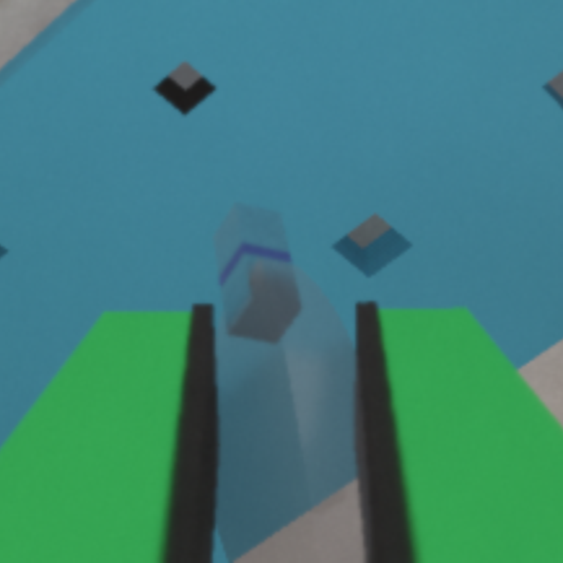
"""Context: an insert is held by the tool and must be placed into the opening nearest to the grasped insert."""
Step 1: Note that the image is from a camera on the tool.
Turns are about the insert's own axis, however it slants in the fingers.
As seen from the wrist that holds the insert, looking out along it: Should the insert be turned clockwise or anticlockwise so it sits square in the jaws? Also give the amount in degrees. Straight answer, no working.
28.1° anticlockwise
